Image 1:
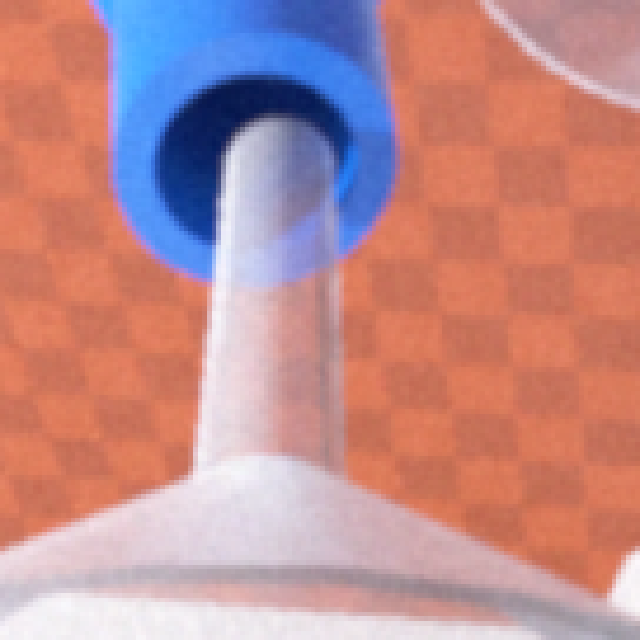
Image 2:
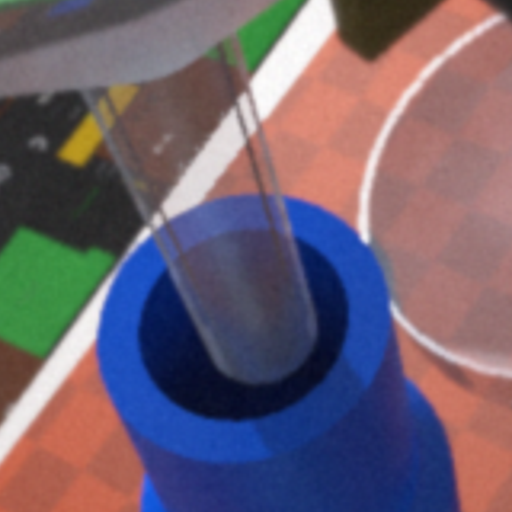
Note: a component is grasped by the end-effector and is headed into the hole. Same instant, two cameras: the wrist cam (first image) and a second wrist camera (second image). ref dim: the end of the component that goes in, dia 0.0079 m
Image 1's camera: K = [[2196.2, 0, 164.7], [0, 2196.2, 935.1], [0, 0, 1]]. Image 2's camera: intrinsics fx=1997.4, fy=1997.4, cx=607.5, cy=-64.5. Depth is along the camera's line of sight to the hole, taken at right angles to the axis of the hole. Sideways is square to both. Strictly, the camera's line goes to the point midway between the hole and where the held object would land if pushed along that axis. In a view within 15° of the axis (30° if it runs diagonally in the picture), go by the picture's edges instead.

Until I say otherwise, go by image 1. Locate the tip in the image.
(280, 166)

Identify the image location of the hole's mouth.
(255, 166)

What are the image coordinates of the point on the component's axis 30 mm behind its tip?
(269, 501)

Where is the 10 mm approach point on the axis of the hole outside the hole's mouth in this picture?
(262, 267)

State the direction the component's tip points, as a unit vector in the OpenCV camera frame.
[0.05, -0.79, 0.61]

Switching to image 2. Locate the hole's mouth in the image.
(244, 322)

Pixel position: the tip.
(262, 333)

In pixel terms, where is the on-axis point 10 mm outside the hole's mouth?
(217, 242)

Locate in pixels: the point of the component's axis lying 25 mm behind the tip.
(169, 88)

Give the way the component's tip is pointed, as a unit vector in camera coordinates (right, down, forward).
[0.05, 0.63, 0.78]

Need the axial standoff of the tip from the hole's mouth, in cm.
0.0 cm

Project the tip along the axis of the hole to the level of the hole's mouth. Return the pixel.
(263, 336)

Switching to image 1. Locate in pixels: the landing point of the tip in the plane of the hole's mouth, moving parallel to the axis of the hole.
(280, 163)

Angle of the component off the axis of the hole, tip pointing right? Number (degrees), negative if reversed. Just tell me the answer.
3.8

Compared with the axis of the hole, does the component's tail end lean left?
yes

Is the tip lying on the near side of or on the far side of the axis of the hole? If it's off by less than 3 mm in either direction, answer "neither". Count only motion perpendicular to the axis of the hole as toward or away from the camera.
neither

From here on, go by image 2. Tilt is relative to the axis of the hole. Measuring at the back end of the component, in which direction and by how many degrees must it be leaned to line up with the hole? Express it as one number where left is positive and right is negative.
-1.6°

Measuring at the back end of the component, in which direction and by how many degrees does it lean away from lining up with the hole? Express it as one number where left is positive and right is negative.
+1.6°
